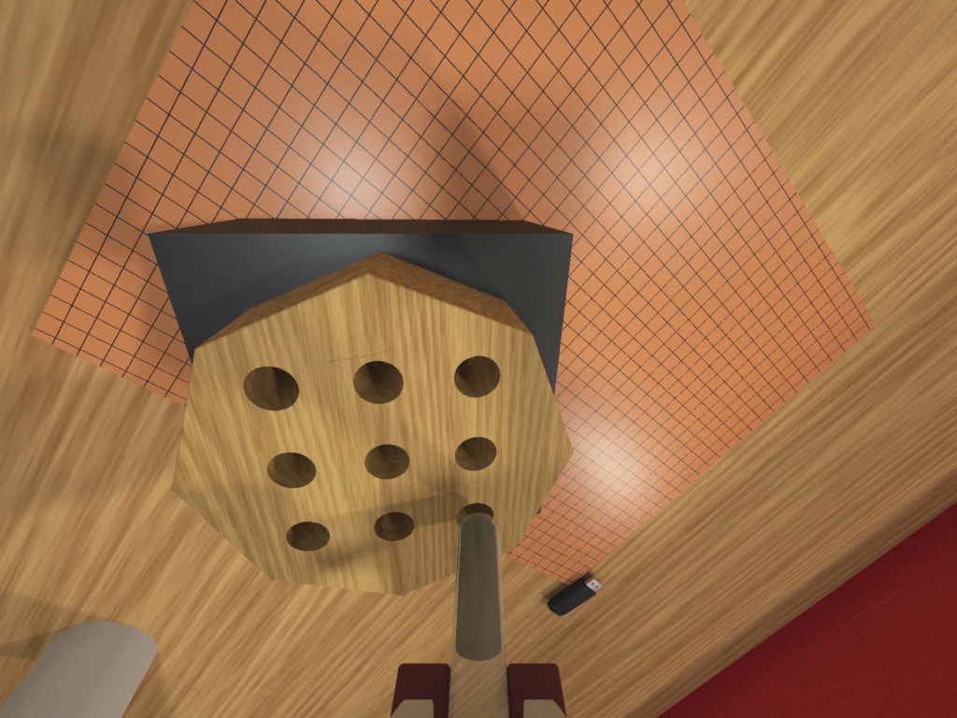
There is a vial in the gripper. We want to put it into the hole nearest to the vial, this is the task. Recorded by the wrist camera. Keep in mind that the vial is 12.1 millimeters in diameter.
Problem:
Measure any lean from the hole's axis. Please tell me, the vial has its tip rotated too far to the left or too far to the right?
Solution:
Too far to the right.
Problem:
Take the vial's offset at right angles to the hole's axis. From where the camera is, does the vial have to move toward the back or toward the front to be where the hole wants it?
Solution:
back
